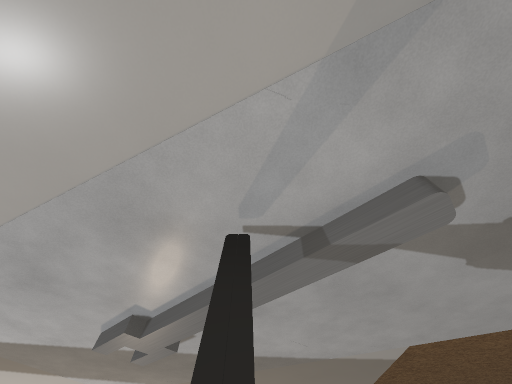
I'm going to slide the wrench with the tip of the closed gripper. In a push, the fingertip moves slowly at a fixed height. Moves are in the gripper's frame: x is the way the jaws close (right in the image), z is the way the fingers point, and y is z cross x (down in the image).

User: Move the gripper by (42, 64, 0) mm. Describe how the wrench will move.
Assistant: It slides, and turns clockwise by about 20° (seen from above).

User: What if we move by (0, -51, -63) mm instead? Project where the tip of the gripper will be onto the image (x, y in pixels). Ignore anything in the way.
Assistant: (184, 318)
